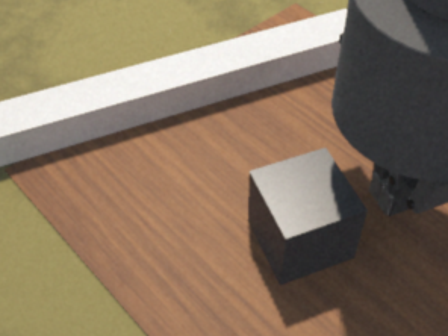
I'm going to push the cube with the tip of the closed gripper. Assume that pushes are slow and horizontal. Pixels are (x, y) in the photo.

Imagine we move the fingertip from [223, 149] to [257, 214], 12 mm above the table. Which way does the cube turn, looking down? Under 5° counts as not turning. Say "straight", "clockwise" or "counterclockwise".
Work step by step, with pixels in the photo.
In the photo, it goes mostly down.
The center of mass is at [303, 215]. Projected to the push's height, it's at [301, 224].
The push's line passes left of the center of mass.
Pushing down, left of the center of mass, turns it counterclockwise.
Answer: counterclockwise
